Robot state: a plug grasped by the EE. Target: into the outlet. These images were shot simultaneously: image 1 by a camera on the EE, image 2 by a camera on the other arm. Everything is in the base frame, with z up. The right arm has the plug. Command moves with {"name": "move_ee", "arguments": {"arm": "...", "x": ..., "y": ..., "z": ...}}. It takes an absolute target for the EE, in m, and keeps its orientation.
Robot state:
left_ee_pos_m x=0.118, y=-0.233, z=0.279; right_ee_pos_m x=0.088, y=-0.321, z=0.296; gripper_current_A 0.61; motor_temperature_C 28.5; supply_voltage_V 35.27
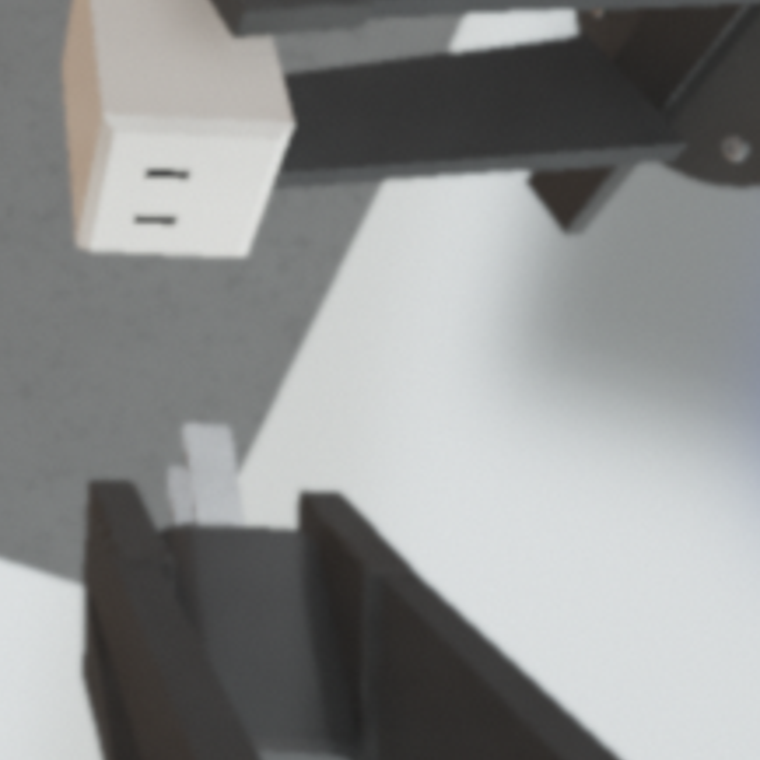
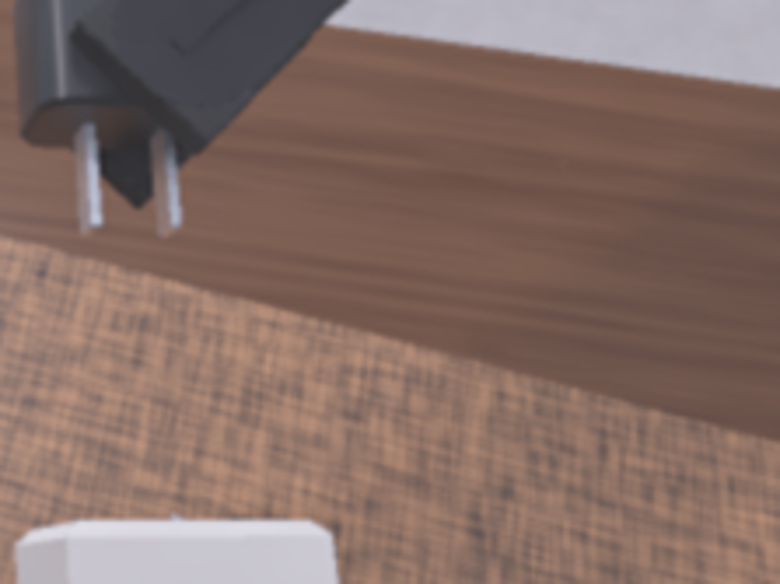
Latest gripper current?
0.61 A
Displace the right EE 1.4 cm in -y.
{"name": "move_ee", "arguments": {"arm": "right", "x": 0.088, "y": -0.335, "z": 0.296}}
